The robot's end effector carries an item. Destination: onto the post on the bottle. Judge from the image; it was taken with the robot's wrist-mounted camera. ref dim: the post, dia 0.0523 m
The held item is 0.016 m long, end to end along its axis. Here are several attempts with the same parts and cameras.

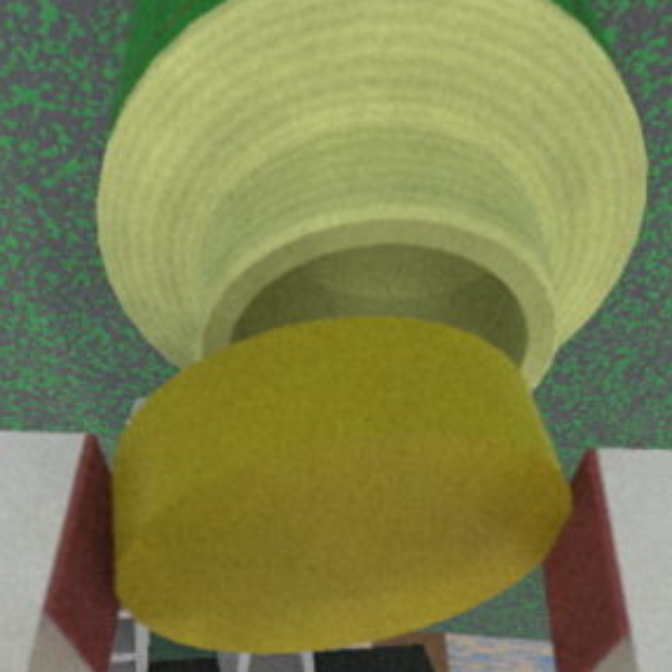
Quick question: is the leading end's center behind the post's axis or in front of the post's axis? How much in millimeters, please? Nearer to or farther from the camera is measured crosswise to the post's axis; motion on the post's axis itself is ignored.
Behind, 1.7 mm

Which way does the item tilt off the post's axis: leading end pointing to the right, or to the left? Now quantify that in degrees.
Left, 8°

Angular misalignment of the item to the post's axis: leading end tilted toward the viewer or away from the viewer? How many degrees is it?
Toward, 1°
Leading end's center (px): [325, 466]
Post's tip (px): [376, 363]

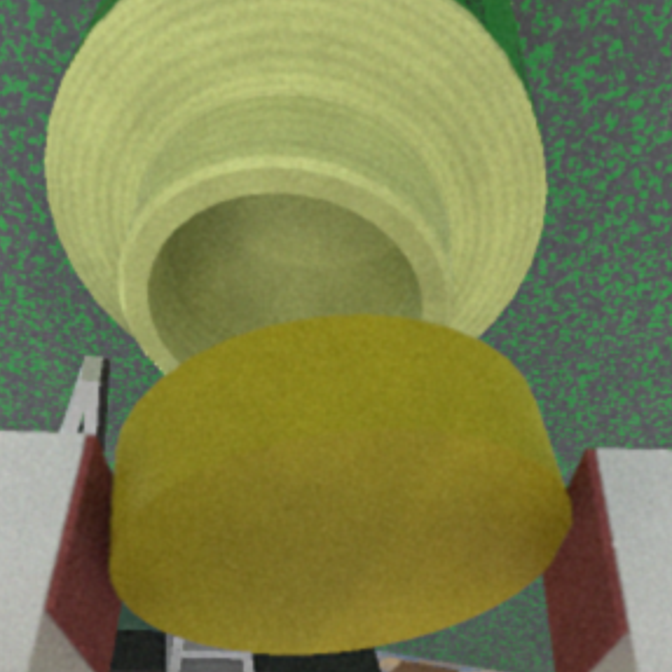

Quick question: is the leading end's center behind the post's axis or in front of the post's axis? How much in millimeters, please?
Behind, 0.9 mm

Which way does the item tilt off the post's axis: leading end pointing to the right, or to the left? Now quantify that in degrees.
Left, 9°

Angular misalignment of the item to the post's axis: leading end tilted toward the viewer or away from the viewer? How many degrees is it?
Toward, 2°
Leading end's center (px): [328, 467]
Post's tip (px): [285, 316]

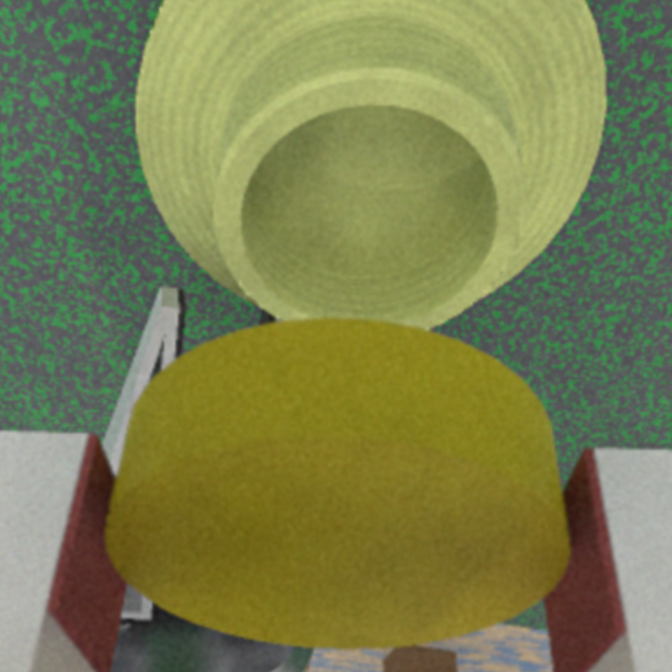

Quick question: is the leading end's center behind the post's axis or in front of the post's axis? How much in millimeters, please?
Behind, 2.8 mm

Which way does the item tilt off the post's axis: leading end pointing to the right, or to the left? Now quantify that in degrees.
Right, 1°

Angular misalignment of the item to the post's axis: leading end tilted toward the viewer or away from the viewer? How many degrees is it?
Toward, 3°
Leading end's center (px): [337, 466]
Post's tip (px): [367, 231]

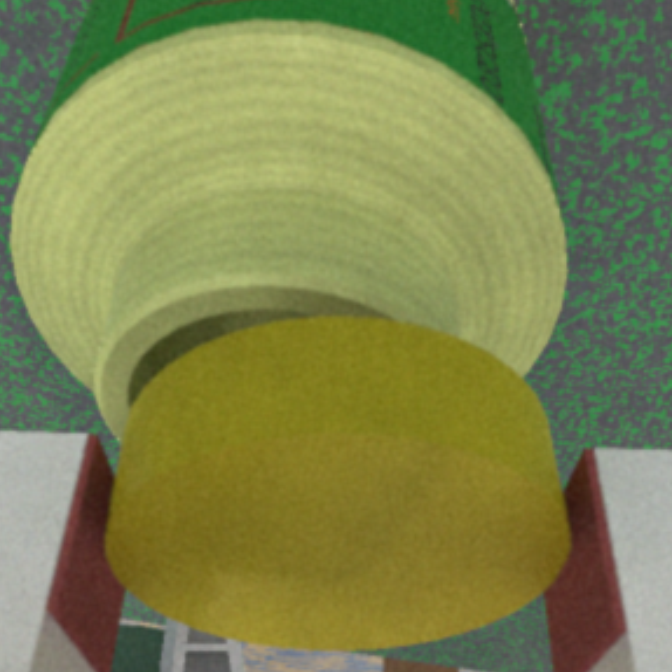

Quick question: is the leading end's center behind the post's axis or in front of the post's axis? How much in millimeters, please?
In front, 0.8 mm

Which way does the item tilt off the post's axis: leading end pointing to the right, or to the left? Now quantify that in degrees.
Left, 2°

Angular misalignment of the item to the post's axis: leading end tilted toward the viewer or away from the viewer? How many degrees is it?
0°
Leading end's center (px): [334, 466]
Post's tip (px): [279, 420]

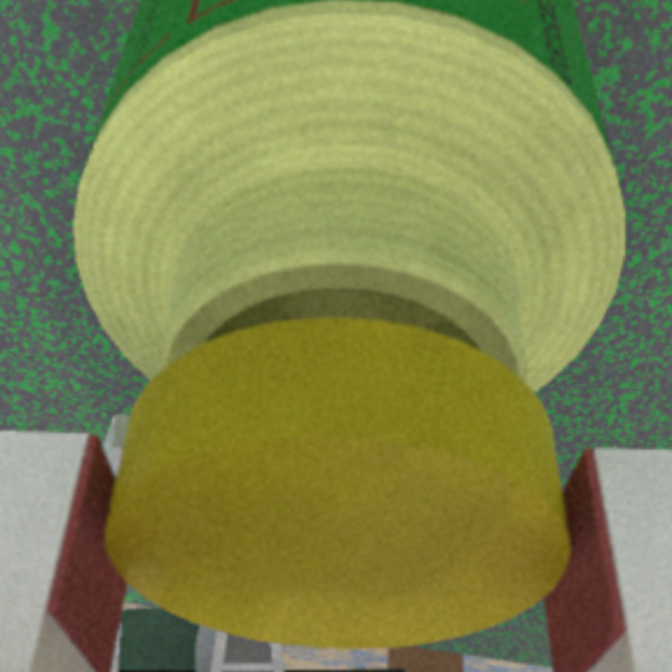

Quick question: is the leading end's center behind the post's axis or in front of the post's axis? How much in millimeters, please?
In front, 0.2 mm

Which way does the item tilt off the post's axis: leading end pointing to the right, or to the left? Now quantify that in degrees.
0°

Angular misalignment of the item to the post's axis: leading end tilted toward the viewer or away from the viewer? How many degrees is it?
0°
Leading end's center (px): [337, 466]
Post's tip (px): [340, 400]

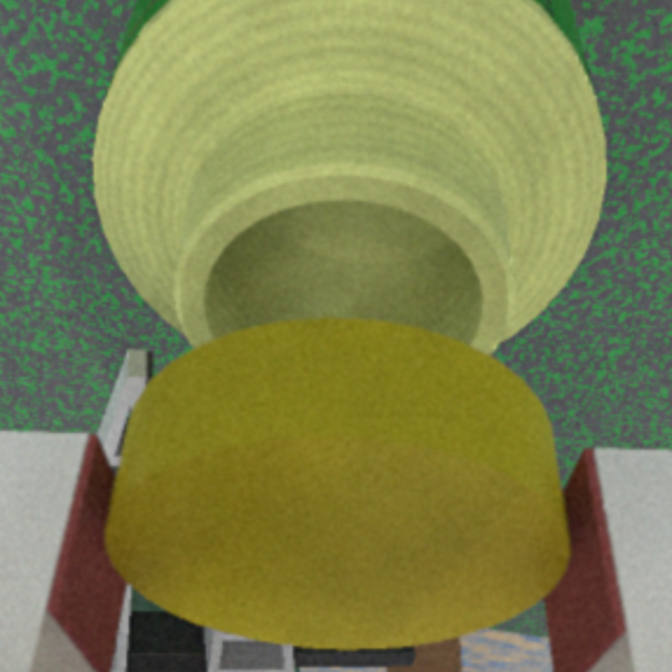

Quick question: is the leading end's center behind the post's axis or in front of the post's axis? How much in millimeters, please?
0.0 mm

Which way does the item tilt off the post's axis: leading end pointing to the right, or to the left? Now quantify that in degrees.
0°

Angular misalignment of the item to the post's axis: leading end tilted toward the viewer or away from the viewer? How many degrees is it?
0°
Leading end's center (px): [337, 466]
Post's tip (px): [342, 318]

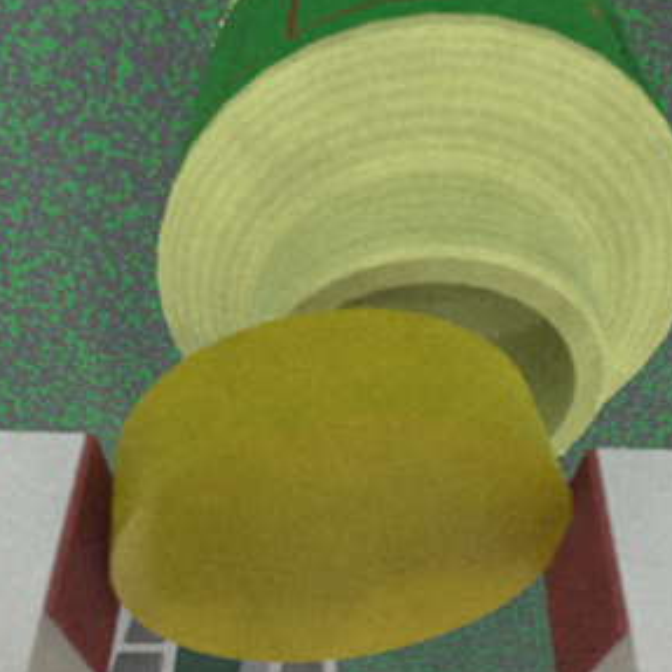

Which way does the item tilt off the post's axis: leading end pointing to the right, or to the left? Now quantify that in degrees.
Left, 10°

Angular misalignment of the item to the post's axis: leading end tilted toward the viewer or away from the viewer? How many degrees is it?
Toward, 2°
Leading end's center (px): [327, 469]
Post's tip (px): [422, 403]
